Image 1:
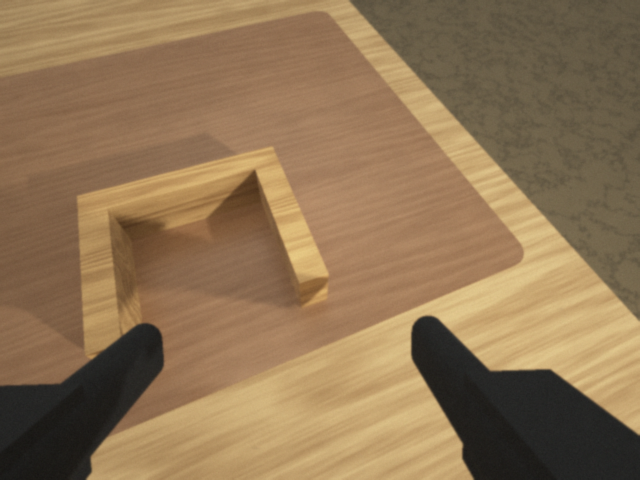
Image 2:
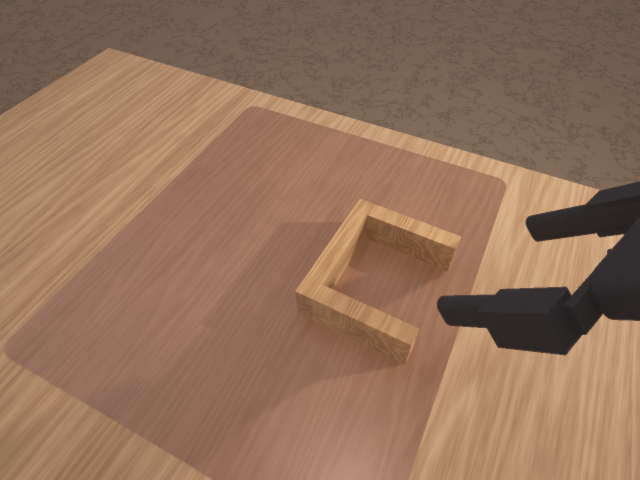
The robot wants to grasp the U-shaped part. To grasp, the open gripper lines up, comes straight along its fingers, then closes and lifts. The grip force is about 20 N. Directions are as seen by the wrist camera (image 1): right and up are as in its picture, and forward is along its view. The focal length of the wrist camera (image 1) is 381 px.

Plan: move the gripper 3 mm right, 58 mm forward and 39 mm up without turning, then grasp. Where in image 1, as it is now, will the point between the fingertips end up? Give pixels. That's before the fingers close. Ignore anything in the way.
(302, 245)

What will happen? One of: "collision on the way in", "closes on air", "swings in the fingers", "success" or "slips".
success

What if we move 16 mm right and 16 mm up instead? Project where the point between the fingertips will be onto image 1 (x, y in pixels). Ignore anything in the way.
(327, 304)

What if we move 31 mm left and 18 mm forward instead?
(222, 334)

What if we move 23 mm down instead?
(288, 402)

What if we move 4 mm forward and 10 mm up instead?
(289, 318)

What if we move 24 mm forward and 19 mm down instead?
(292, 372)

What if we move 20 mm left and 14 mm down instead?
(237, 379)

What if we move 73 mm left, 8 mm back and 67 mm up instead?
(92, 173)
